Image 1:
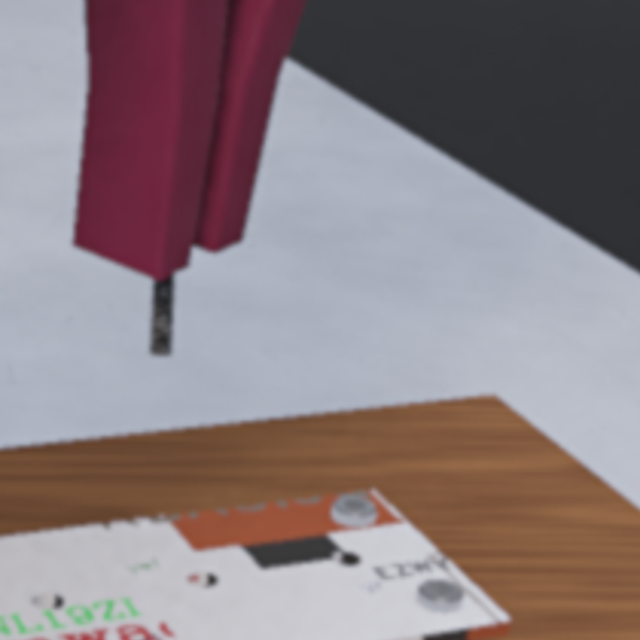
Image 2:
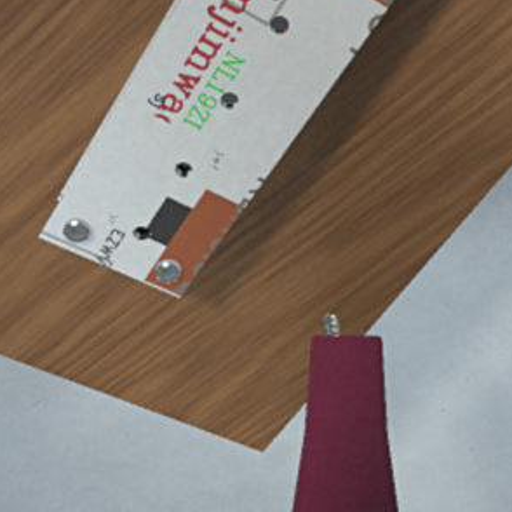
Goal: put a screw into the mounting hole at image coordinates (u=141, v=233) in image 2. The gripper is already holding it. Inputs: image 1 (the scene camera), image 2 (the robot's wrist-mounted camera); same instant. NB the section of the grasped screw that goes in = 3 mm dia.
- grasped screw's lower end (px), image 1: (160, 353)
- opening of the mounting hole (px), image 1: (347, 558)
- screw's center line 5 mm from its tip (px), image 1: (162, 314)
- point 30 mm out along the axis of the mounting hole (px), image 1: (380, 303)
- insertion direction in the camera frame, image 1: [-0.10, 0.94, 0.34]
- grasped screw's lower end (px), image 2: (330, 318)
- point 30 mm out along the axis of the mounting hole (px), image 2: (108, 347)
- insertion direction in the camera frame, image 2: [-0.08, -0.45, 0.89]
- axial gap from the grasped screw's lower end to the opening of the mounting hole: 7.7 mm
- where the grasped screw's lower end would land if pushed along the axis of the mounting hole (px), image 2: (328, 292)
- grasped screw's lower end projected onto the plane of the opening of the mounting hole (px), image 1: (155, 410)

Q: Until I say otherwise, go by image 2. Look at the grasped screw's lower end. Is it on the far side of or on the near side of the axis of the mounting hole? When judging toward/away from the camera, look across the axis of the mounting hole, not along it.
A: far side

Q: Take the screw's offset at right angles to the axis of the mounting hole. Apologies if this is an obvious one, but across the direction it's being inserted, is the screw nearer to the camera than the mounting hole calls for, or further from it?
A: further
